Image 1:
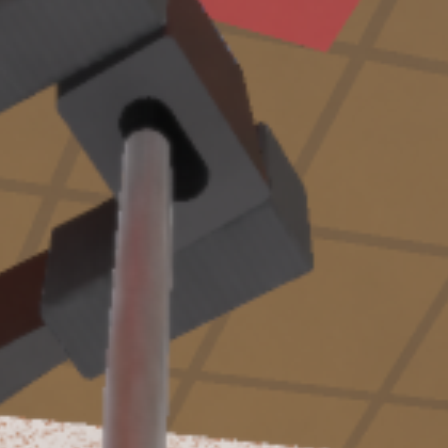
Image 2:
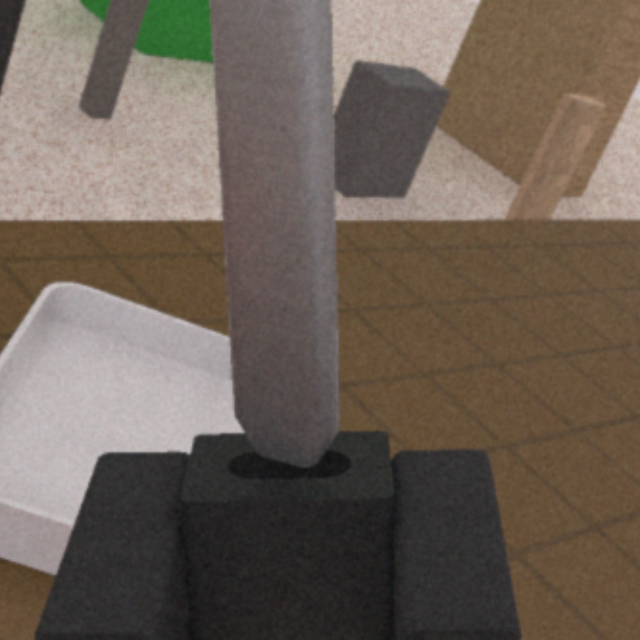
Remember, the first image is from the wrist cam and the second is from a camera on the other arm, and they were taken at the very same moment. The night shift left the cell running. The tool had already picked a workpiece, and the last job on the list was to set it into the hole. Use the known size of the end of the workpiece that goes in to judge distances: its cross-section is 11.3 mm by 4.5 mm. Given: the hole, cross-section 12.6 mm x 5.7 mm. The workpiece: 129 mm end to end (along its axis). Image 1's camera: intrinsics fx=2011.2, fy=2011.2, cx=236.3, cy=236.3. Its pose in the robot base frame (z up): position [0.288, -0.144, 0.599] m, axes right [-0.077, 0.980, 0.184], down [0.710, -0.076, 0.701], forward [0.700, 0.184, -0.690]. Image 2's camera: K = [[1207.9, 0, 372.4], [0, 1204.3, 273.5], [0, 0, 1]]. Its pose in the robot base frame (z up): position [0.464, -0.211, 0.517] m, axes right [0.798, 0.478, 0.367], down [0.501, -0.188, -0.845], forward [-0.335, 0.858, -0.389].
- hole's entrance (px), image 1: [164, 150]
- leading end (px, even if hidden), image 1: [149, 166]
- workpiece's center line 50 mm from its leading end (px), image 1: [135, 421]
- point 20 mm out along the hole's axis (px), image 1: [172, 229]
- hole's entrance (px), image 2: [289, 464]
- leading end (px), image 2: [287, 454]
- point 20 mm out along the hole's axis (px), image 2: [283, 282]
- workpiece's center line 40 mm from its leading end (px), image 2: [272, 63]
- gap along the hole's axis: 2 mm
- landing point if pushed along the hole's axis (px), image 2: [288, 473]
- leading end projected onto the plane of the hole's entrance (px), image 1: [148, 158]
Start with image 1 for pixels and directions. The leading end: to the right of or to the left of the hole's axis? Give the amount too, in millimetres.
left, 2 mm
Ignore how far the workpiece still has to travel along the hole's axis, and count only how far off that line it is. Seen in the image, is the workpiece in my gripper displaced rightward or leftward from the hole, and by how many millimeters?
Leftward, 2 mm
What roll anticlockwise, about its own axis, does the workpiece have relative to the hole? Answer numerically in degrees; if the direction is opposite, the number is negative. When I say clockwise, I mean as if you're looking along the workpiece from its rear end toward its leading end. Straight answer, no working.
-29
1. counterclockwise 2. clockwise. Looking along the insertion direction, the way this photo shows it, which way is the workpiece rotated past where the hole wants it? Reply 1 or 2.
2
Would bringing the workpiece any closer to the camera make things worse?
No
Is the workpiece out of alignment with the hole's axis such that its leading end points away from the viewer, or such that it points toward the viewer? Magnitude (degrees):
toward, 1°
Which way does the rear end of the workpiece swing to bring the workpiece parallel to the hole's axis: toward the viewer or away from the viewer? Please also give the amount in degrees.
toward, 1°
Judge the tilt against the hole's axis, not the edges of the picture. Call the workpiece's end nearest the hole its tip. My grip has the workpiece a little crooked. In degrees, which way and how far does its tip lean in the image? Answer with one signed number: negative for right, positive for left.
-3°
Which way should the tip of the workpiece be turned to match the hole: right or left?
Left
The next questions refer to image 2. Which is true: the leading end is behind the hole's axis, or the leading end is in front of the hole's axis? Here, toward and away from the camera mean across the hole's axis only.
in front
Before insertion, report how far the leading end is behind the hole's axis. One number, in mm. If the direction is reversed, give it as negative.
-2
